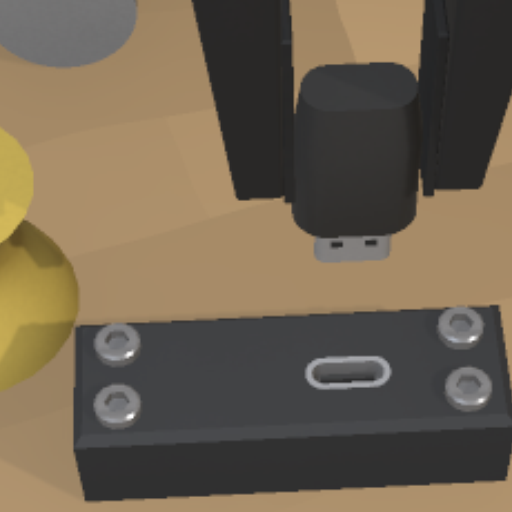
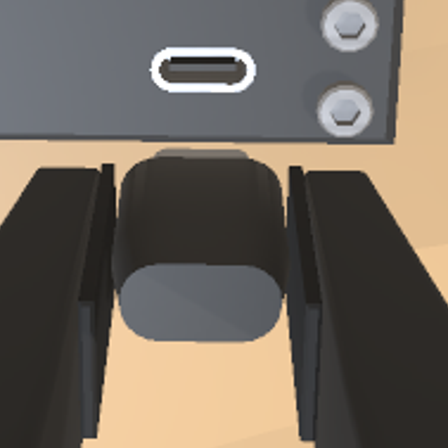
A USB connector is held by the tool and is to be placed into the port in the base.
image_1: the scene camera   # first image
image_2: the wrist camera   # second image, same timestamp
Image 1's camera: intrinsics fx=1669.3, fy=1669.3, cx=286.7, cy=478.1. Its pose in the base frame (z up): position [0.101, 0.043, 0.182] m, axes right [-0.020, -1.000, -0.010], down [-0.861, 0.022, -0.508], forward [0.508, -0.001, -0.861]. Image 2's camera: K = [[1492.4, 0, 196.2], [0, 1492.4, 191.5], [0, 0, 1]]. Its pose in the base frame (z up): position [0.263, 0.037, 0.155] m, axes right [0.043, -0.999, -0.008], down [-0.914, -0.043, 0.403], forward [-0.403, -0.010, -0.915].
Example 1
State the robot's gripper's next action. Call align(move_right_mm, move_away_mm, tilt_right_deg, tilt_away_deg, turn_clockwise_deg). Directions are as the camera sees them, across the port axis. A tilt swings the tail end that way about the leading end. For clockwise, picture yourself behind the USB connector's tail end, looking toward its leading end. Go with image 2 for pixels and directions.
align(0.0, -0.2, 0, 0, 0)
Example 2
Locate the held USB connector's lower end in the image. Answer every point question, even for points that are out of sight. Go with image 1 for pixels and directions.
(352, 253)
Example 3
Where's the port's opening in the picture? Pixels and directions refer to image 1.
(348, 372)
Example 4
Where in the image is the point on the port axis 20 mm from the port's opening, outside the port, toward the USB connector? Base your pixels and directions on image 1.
(351, 270)
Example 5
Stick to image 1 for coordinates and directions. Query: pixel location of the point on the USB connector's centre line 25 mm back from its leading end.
(359, 91)
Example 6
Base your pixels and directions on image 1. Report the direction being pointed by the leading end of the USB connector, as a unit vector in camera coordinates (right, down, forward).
[0.01, 0.51, 0.86]
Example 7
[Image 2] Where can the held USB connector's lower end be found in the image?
(201, 161)
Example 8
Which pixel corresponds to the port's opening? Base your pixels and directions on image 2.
(203, 70)
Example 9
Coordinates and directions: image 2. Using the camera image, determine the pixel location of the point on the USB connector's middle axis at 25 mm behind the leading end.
(200, 298)
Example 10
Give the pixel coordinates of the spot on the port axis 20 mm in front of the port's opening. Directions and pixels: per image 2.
(202, 145)
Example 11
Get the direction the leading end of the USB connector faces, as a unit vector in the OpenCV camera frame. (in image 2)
[0.00, -0.40, 0.92]
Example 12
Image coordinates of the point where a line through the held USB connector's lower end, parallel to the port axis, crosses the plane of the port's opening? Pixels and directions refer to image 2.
(202, 71)
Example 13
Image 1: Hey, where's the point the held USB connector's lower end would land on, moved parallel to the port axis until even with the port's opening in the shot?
(347, 373)
